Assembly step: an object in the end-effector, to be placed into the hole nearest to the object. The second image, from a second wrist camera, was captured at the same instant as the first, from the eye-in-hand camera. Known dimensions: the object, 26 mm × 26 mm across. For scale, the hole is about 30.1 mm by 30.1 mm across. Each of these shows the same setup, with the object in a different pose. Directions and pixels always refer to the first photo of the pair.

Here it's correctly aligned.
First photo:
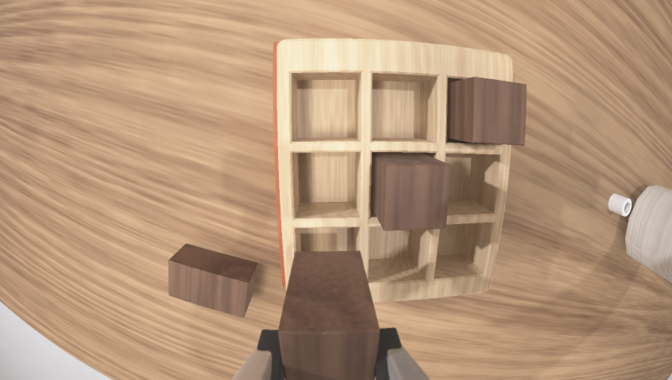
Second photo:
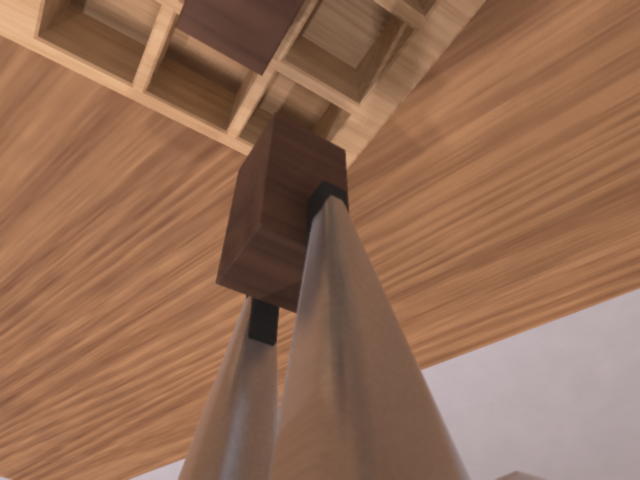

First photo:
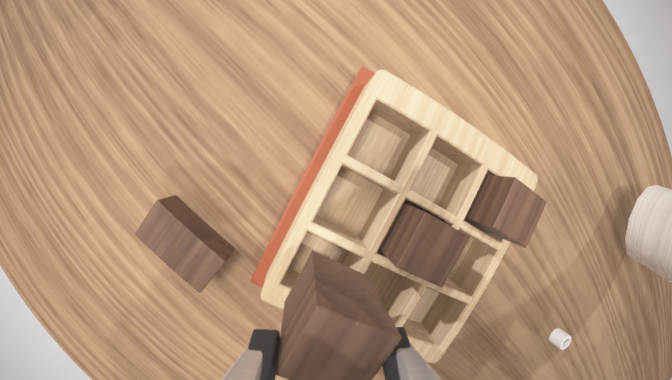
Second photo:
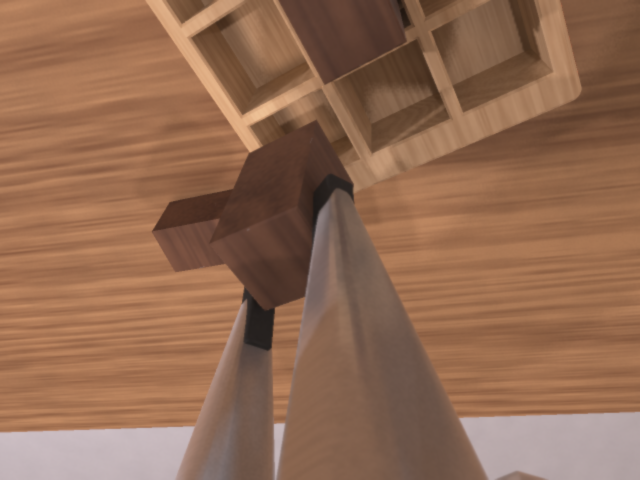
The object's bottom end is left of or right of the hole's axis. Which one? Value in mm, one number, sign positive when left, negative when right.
-1
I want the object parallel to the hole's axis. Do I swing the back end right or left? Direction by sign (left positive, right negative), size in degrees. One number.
0
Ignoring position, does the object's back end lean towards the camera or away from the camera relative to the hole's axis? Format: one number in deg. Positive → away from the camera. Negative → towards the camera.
0
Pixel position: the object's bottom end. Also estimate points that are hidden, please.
[325, 288]
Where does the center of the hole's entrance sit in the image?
[321, 271]
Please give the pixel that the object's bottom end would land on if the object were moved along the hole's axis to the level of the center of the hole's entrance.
[322, 273]
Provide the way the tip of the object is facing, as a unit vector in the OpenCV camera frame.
[-0.10, -0.09, 0.99]

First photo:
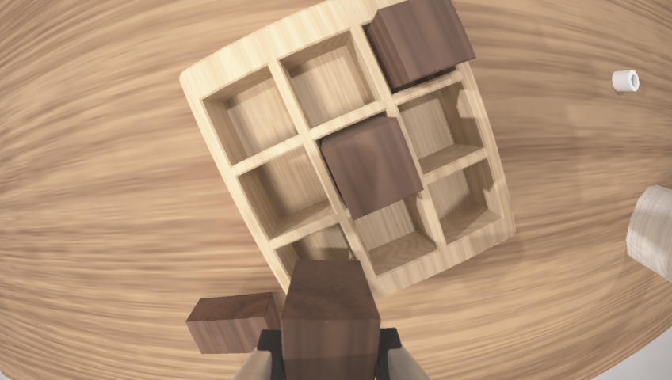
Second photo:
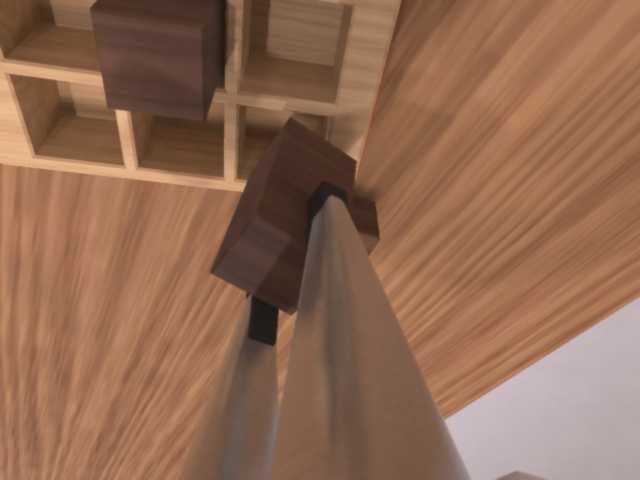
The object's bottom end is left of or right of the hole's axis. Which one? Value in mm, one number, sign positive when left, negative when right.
-3
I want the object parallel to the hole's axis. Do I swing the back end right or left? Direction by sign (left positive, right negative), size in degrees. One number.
0
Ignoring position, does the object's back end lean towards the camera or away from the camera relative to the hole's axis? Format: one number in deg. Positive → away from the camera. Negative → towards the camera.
-8
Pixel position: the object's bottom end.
[327, 288]
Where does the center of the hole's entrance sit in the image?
[321, 266]
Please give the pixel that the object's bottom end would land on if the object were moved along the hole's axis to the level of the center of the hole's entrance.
[327, 280]
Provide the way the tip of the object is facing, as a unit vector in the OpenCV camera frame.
[-0.04, -0.10, 0.99]

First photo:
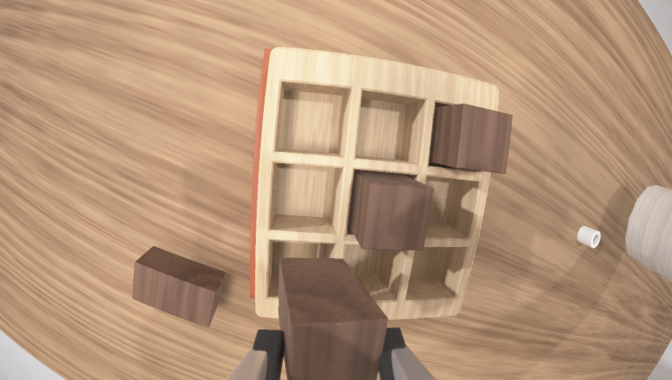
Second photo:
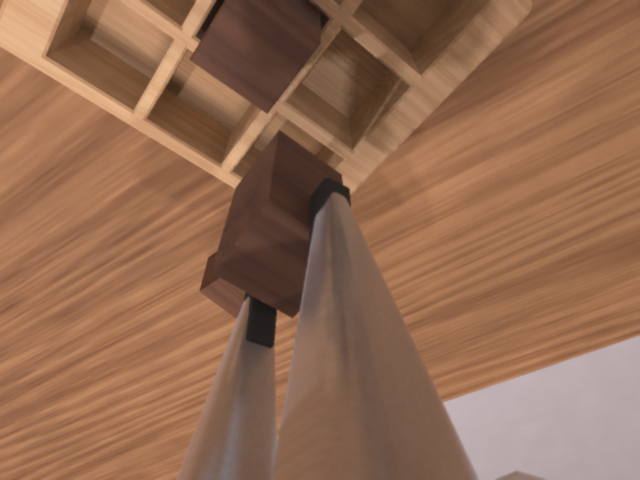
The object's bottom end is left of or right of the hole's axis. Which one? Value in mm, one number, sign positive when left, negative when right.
-4
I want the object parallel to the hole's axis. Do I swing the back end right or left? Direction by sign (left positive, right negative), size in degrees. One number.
6
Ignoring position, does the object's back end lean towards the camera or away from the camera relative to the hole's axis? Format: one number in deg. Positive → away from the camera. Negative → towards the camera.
-3
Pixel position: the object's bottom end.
[309, 286]
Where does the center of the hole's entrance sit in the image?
[300, 272]
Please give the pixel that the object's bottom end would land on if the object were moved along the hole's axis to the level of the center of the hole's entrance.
[308, 270]
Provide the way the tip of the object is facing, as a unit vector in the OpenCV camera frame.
[-0.23, -0.13, 0.97]

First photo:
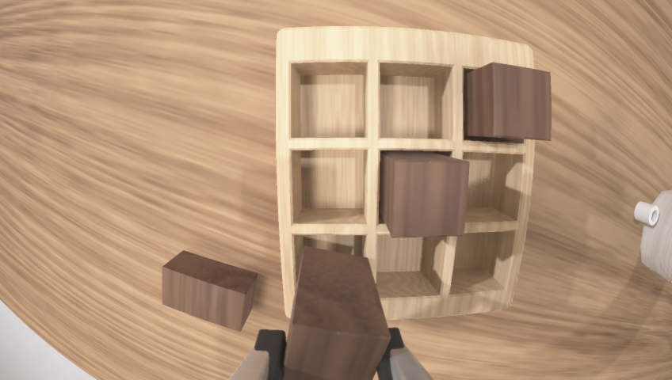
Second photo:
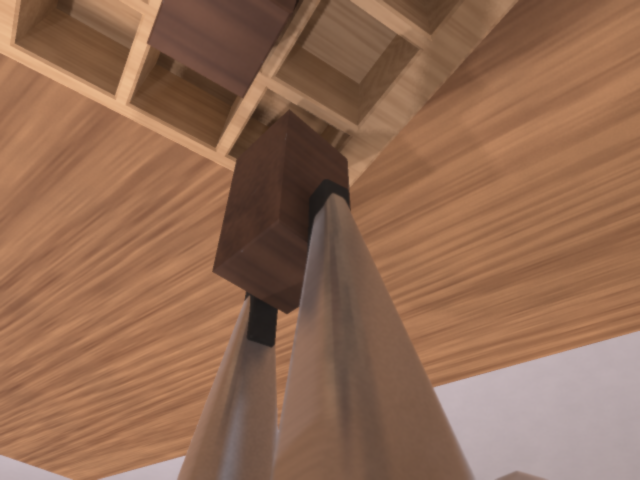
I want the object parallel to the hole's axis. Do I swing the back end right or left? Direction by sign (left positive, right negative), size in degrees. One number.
3
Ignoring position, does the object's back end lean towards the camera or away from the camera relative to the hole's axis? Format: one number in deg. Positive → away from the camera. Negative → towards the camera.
3
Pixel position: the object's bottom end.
[329, 278]
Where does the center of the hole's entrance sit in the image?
[330, 268]
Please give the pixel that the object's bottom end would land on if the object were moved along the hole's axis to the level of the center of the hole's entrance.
[330, 274]
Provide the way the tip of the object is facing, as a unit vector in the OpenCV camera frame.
[-0.03, -0.23, 0.97]
